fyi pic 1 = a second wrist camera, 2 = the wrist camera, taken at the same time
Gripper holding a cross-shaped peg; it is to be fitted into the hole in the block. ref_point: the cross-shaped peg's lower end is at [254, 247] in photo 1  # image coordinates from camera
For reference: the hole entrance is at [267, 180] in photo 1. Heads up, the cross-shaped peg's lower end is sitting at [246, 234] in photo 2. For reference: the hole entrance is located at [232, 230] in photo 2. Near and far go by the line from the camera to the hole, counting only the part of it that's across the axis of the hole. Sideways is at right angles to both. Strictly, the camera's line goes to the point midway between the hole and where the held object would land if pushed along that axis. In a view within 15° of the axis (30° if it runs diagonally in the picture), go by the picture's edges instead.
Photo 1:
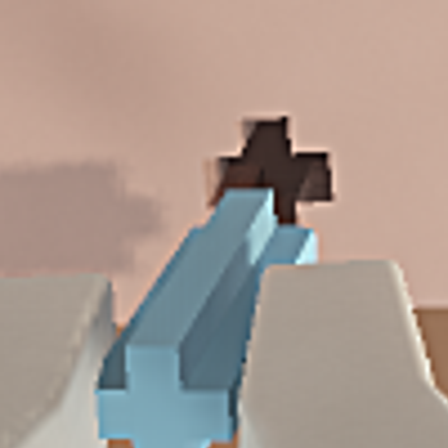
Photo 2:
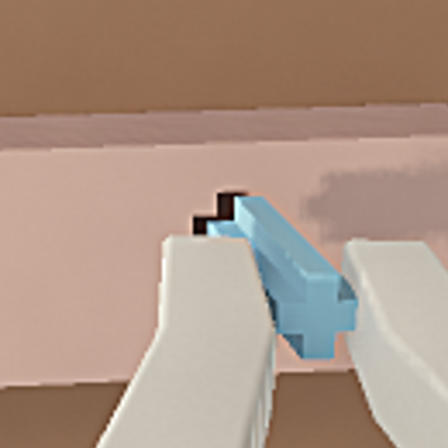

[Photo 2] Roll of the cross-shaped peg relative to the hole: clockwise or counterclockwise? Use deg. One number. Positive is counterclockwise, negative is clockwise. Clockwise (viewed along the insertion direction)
-2
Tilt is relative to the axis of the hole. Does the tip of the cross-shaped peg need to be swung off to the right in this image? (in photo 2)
Yes.
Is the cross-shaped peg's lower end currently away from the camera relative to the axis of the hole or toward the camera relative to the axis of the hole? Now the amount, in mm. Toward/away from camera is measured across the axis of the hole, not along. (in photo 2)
2.4 mm toward
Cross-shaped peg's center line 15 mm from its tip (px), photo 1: [205, 332]
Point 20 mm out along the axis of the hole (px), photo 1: [228, 267]
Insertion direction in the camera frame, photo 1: [0.01, -0.20, 0.98]
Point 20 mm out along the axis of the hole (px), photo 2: [265, 295]
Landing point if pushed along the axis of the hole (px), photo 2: [234, 209]
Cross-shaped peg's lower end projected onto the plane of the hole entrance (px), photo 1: [269, 213]
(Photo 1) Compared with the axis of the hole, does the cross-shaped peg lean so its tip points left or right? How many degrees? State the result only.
3° right
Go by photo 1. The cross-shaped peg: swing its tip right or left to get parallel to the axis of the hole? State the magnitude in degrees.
3° left
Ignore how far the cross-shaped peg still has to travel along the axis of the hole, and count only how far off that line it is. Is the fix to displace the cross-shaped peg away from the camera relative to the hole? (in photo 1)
No
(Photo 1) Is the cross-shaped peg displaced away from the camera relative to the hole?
Yes
